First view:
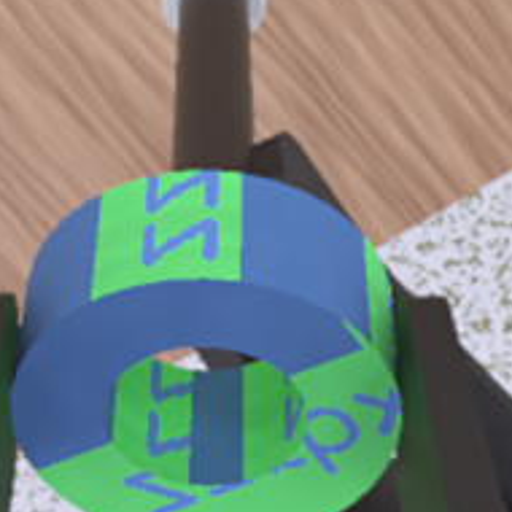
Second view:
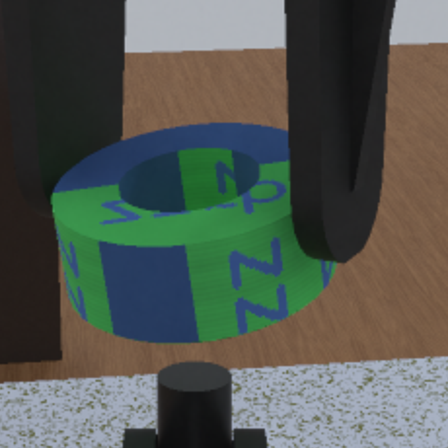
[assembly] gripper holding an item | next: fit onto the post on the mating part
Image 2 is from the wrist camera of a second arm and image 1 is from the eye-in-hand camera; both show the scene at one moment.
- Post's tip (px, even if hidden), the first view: (214, 255)
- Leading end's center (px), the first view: (208, 304)
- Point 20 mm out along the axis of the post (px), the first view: (214, 389)
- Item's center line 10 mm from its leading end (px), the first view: (205, 396)
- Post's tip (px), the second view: (194, 376)
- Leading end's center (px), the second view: (202, 269)
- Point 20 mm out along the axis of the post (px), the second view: (193, 215)
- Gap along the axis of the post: 12.4 mm
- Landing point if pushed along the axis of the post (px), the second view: (202, 366)
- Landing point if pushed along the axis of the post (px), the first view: (208, 227)

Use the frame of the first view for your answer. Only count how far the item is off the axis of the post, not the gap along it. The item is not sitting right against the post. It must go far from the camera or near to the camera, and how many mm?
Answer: Far from the camera, by 3.2 mm.

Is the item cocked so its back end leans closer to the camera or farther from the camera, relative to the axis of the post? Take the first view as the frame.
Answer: Farther

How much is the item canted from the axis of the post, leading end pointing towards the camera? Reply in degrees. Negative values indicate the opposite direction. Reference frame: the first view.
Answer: 12.7

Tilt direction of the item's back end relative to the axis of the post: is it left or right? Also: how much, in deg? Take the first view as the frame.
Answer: Left, 1.2°

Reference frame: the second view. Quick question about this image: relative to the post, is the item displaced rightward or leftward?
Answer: It's displaced rightward.

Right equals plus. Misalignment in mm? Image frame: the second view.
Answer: 1.0 mm

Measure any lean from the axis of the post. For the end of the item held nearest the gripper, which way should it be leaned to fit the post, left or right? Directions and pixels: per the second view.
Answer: right

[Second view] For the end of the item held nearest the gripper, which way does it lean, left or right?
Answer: left
